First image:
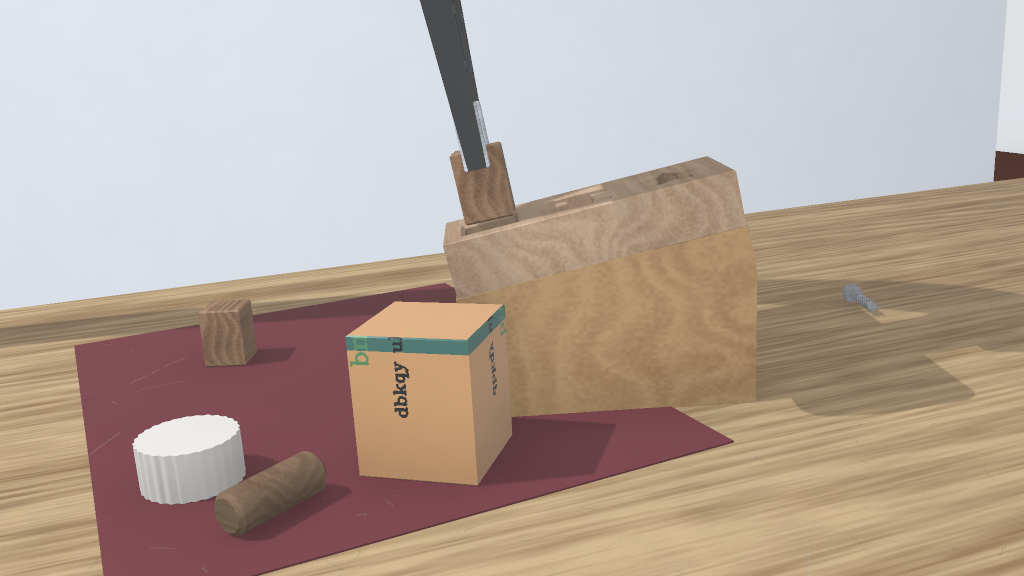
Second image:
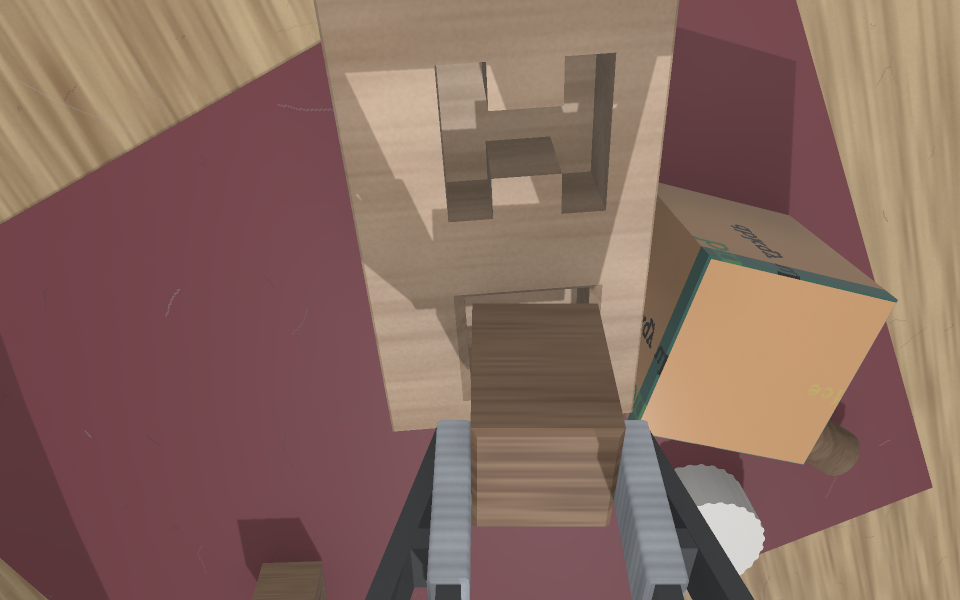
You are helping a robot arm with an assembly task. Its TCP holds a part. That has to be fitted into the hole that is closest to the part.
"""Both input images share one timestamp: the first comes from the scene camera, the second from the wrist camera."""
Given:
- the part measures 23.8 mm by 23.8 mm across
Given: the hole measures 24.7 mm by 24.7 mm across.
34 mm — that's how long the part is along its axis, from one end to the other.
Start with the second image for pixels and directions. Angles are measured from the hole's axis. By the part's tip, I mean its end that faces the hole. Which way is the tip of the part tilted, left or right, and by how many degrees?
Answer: Right, 3 degrees
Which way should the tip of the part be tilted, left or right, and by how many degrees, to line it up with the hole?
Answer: Left, 3 degrees
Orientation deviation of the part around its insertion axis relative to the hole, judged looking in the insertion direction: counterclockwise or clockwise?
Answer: clockwise
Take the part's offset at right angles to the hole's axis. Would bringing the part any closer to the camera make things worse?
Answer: Yes
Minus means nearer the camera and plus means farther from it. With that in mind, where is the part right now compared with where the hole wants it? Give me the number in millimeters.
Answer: -1.7 mm
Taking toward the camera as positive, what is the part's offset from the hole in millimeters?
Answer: 1.7 mm
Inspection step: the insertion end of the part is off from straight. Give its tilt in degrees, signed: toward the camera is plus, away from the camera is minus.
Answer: -2°
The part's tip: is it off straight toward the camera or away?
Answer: Away, by 2°.
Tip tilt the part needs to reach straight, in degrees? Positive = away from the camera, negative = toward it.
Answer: -2°
